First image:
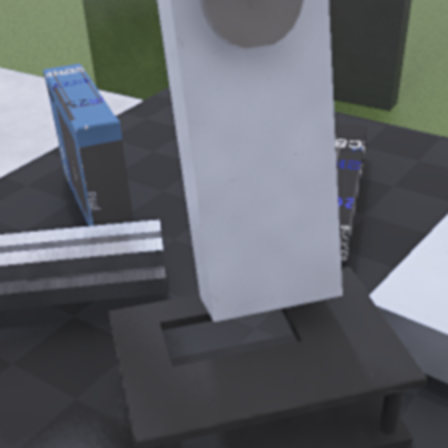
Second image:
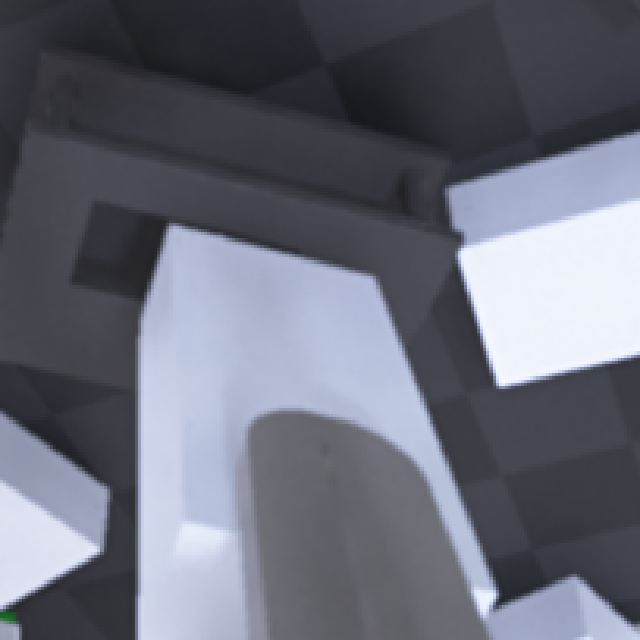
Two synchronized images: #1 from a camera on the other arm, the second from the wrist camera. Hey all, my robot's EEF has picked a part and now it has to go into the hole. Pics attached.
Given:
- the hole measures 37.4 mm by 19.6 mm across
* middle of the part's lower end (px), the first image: (269, 296)
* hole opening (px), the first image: (229, 331)
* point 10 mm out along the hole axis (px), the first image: (228, 304)
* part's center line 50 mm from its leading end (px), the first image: (251, 116)
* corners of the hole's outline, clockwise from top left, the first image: (159, 322), (280, 299), (302, 340), (172, 367)
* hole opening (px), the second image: (182, 267)
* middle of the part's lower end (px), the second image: (256, 300)
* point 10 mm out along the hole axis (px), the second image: (179, 304)
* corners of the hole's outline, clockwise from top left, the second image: (93, 199), (299, 251), (263, 330), (69, 283)
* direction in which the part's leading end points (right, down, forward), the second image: [0.00, -0.51, 0.86]
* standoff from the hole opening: 7.6 mm
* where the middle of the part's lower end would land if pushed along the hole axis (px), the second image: (256, 272)
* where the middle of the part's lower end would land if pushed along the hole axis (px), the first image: (269, 316)

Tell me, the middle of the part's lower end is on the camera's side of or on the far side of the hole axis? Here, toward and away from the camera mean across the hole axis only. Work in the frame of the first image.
far side

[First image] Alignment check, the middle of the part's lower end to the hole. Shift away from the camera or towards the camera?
towards

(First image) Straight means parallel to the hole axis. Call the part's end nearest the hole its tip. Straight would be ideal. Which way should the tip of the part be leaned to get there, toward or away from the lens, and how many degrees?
Away from the lens, 16°

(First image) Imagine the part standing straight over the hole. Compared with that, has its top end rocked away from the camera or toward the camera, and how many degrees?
Away from the camera, 16 degrees.
